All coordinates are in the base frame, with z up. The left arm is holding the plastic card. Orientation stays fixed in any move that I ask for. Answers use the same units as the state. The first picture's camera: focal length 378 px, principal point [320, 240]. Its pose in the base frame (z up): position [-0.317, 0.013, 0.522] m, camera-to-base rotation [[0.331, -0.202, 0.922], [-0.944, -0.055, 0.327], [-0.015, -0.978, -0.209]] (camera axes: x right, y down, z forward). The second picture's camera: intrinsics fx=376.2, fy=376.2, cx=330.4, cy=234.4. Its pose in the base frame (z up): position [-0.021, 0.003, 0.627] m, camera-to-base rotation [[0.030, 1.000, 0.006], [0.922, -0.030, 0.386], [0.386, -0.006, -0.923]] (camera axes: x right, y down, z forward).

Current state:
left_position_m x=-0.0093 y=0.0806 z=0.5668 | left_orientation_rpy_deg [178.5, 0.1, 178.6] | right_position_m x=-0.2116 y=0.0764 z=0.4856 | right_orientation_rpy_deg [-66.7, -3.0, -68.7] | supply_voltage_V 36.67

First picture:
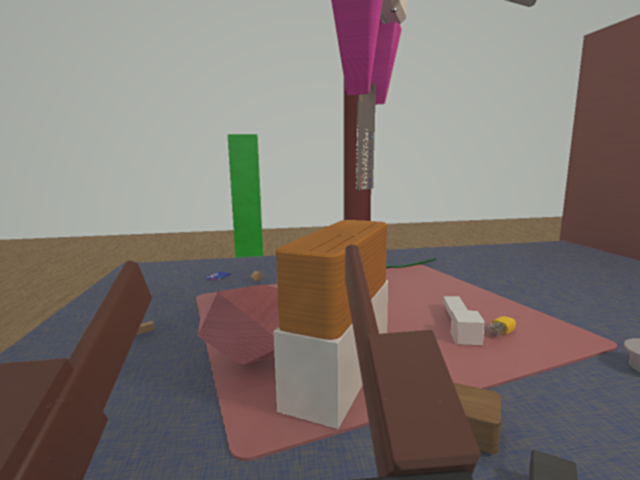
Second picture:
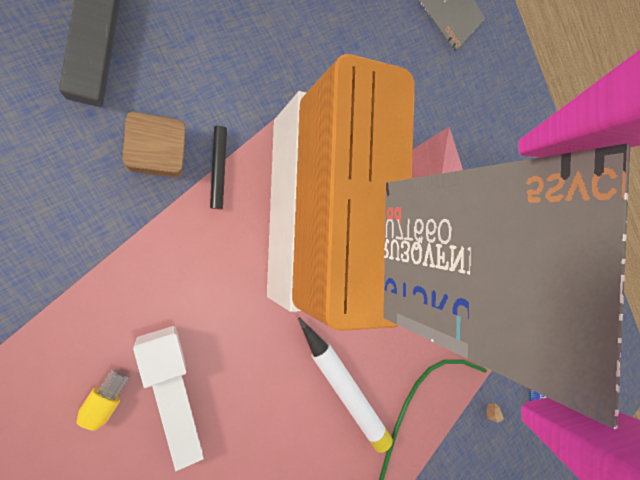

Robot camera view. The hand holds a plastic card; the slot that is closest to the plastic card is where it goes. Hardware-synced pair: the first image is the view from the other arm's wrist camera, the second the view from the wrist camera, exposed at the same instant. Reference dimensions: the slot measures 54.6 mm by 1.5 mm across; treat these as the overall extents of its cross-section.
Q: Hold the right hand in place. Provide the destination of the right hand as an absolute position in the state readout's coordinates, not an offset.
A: x=-0.2116 y=0.0764 z=0.4856

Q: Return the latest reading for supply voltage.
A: 36.67 V
